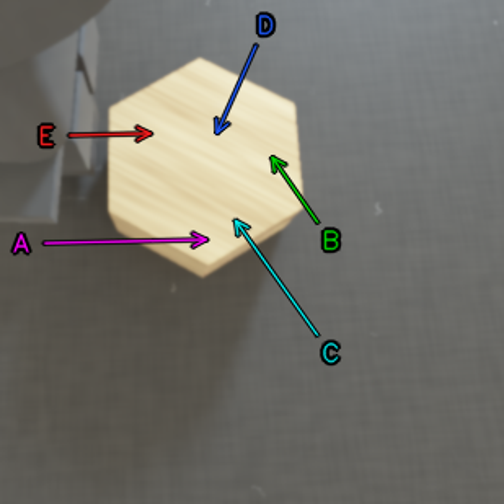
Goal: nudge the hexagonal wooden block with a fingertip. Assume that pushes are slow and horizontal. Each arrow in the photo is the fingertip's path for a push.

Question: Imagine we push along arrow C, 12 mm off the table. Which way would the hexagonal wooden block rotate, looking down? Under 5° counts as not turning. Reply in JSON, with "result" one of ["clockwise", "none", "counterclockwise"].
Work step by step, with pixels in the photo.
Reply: The push goes from (317, 335) to (235, 220).
In the photo, it goes mostly up.
The center of mass is at (201, 170). Projected to the push's height, it's at (200, 174).
The push's line passes through the center of mass.
Pushing up, through the center of mass, slides it with almost no turn.
Answer: {"result": "none"}
